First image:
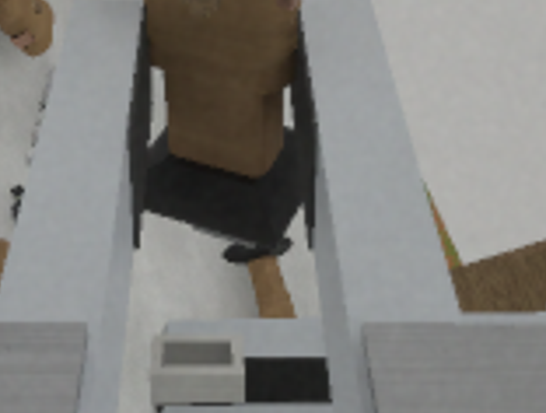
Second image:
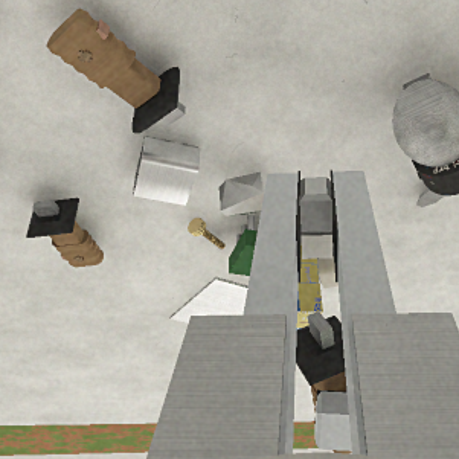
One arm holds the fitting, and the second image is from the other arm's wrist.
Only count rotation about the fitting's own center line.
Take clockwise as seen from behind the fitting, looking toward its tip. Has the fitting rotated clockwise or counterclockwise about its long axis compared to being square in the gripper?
Clockwise
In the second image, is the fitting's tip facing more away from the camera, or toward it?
Toward
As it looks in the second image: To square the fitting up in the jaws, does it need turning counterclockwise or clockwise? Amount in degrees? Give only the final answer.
24 degrees clockwise
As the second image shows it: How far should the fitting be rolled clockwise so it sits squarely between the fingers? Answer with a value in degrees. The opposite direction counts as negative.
24
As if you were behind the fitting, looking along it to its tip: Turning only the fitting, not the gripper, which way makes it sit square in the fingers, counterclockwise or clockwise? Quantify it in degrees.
24 degrees counterclockwise
